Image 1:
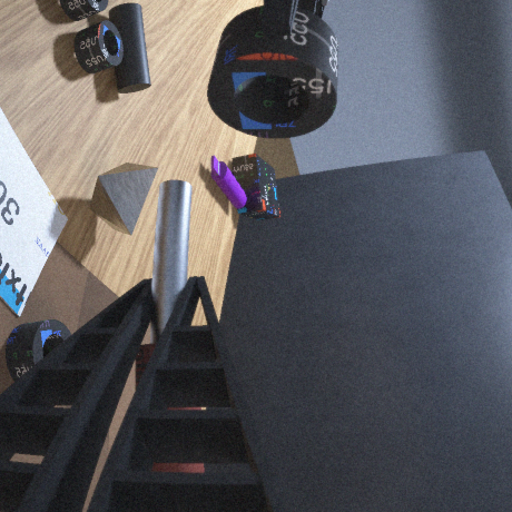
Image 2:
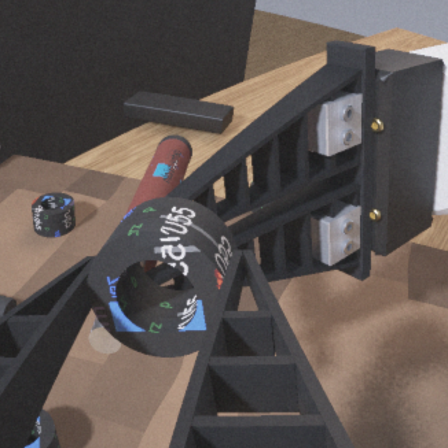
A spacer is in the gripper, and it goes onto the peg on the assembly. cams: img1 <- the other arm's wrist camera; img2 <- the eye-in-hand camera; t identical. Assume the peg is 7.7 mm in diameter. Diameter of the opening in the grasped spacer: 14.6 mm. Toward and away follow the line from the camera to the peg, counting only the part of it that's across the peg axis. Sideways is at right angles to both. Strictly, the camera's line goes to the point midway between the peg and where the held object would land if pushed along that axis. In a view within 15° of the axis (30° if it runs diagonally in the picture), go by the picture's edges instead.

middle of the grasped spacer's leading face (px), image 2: x=175, y=257
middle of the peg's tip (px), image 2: x=104, y=340

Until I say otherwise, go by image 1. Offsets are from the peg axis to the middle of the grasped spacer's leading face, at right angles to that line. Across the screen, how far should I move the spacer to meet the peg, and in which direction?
18.8 mm to the left

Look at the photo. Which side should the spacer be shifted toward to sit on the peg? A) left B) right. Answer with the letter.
A
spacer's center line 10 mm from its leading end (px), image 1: x=276, y=65
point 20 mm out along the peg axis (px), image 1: x=183, y=116

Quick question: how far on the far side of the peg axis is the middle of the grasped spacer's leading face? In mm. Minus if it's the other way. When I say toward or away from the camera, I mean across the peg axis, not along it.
-26.4

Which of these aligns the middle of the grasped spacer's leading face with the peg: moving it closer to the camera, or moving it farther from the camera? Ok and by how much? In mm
farther, 26.4 mm
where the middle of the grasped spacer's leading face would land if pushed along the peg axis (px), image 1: x=270, y=127
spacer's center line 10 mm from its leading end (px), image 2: x=162, y=283
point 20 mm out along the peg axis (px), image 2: x=85, y=403

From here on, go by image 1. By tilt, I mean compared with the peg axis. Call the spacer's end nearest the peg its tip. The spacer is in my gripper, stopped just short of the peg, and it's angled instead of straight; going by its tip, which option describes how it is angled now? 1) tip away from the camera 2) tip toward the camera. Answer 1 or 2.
2

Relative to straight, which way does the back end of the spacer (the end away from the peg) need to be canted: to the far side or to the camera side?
Camera side

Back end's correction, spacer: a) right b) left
b

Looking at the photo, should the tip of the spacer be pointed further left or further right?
It should be pointed further right.
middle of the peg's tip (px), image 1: x=175, y=187
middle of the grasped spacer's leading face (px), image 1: x=271, y=101
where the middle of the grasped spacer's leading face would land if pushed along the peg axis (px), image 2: x=179, y=241
